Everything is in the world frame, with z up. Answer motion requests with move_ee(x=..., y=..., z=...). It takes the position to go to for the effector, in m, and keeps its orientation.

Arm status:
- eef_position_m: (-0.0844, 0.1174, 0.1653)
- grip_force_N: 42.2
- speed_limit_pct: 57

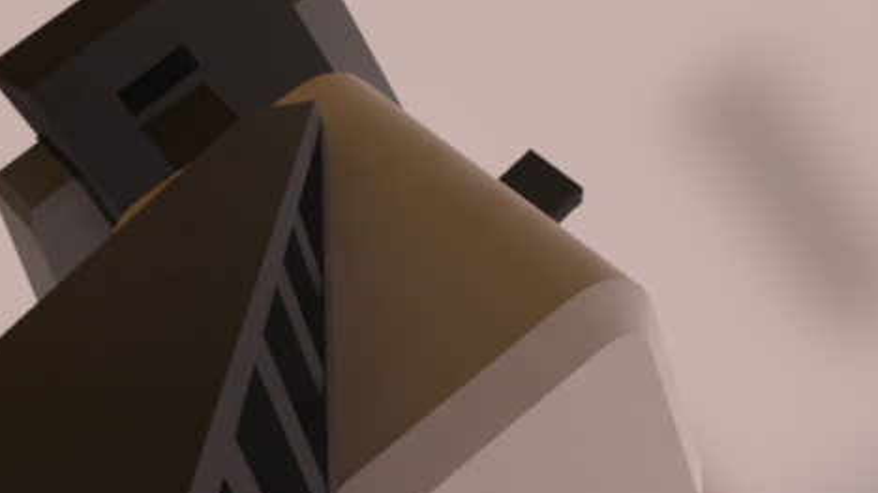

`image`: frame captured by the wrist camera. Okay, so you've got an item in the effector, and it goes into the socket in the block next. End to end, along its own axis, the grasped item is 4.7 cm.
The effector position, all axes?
(-0.0844, 0.1174, 0.1653)
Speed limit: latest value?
57%
